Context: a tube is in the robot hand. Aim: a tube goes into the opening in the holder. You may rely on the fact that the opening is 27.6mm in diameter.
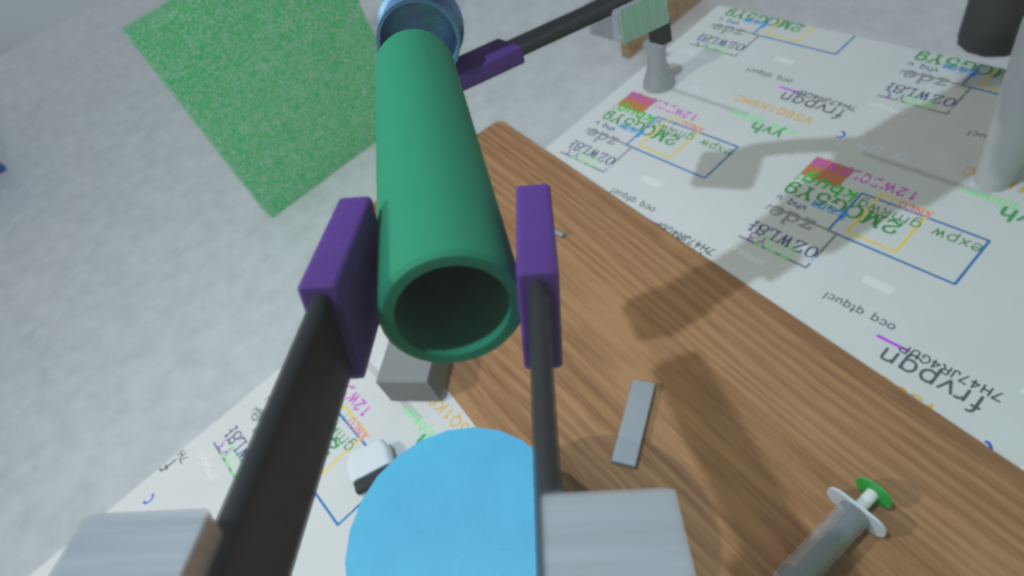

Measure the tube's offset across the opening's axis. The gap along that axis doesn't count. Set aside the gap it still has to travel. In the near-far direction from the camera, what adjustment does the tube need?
Move it nearer the camera.
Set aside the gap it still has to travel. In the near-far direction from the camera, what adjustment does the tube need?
Move it nearer the camera.
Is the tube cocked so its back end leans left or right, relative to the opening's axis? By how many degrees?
Right, 6°
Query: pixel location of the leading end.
(415, 70)
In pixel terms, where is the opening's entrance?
(418, 43)
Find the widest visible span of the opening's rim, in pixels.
81 px
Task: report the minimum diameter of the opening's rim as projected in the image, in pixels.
75 px
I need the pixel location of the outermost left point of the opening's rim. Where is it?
(380, 34)
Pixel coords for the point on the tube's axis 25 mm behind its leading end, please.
(420, 98)
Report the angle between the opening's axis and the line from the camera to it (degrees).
16°
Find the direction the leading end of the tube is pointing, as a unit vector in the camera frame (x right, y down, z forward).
[-0.17, -0.61, 0.77]
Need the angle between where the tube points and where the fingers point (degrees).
10°
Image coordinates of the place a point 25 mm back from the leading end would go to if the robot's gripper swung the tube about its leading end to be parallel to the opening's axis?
(411, 97)
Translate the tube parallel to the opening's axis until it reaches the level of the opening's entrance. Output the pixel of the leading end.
(418, 50)
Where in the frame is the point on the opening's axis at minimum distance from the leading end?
(415, 63)
